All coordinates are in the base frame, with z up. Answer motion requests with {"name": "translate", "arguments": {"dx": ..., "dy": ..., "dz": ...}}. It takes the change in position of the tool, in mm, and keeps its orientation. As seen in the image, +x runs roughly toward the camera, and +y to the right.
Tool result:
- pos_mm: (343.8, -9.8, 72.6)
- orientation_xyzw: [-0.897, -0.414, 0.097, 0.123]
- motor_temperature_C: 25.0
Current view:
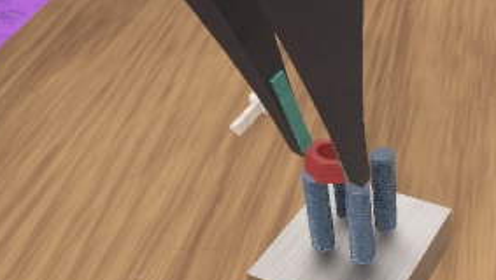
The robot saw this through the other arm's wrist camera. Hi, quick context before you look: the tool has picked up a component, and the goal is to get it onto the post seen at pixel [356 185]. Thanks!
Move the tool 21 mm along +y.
{"name": "translate", "arguments": {"dx": 0.0, "dy": 21.0, "dz": 0.0}}
